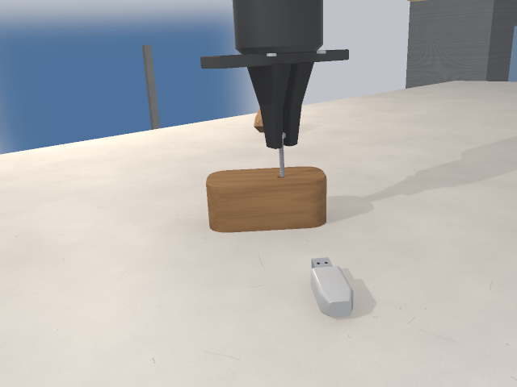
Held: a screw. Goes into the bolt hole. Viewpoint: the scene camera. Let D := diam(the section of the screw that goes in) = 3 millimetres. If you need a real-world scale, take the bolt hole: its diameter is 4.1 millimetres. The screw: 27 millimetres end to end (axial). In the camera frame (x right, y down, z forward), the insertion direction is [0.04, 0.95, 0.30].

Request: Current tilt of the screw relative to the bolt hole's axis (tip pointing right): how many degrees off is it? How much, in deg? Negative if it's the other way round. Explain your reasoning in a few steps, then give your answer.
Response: Tip at (282, 176)
10 mm back along its center line: (281, 160)
If it were straight, that would be at (281, 159)
The difference has a component of 0.2 px left
At about 1.69 px/mm, that's 0.2 / 1.69 = 0.1 mm
Its back end leans asin(0.1 / 10) = 1° that way, so its tip points right
Final answer: 1

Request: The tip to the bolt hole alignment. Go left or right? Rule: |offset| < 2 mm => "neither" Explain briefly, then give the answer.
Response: Tip at (282, 176), bolt hole at (281, 176)
Gap along the axis ≈ 0.3 mm
Pushed straight in, it lands at (282, 176)
Its miss has a component of 1.4 px right
Scale that way ≈ 1.67 px/mm
Offset = 1.4 / 1.67 = 0.8 mm
Final answer: neither

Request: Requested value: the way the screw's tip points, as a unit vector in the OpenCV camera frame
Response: [0.06, 0.93, 0.37]

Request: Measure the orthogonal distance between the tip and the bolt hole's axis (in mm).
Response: 1.0 mm
